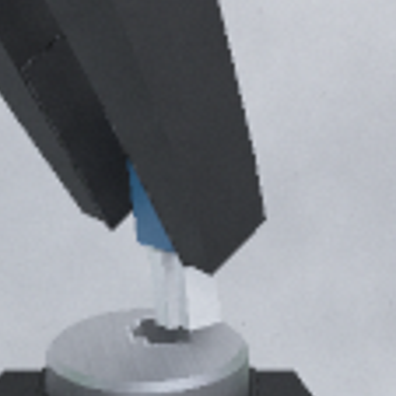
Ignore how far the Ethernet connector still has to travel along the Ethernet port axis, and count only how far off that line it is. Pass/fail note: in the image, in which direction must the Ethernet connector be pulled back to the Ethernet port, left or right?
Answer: Left
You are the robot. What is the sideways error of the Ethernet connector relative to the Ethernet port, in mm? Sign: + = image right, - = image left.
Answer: +4.7 mm
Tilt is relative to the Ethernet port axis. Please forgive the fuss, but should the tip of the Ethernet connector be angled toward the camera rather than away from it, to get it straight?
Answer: No
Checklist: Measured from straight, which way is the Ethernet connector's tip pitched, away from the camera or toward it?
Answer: The tip is pitched 5° toward the camera.
